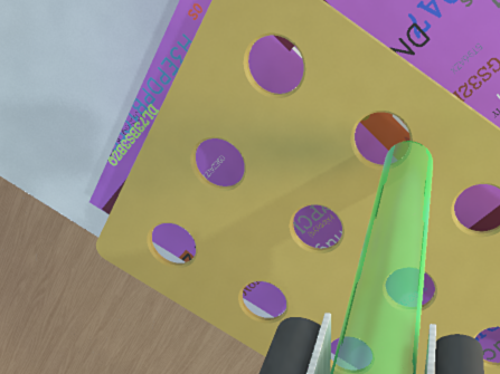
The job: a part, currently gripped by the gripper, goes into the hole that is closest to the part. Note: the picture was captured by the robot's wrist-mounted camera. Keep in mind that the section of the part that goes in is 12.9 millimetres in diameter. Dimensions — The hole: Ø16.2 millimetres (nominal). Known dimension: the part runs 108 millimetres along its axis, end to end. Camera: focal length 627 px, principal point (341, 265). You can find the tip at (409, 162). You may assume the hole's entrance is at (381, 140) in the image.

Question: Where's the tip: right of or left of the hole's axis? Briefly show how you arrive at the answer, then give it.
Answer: Tip at (409, 162), hole at (381, 140)
Gap along the axis ≈ 10.3 mm
Pushed straight in, it lands at (412, 148)
Its miss has a component of 31.8 px right
Scale that way ≈ 3.54 px/mm
Offset = 31.8 / 3.54 = 9.0 mm
Answer: Right
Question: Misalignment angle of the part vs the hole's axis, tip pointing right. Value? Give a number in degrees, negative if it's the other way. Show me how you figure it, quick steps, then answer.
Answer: Tip at (409, 162)
50 mm back along its center line: (393, 255)
If it were straight, that would be at (387, 254)
The difference has a component of 5.6 px right
At about 4.97 px/mm, that's 5.6 / 4.97 = 1.1 mm
Its tail end leans asin(1.1 / 50) = 1° that way, so its tip points left
Answer: -1
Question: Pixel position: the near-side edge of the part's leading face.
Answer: (415, 142)
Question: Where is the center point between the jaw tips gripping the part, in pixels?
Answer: (378, 350)
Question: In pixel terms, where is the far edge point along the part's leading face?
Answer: (403, 181)
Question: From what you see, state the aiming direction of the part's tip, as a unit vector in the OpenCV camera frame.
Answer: [0.15, -0.51, 0.84]
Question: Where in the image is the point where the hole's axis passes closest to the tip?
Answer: (376, 153)
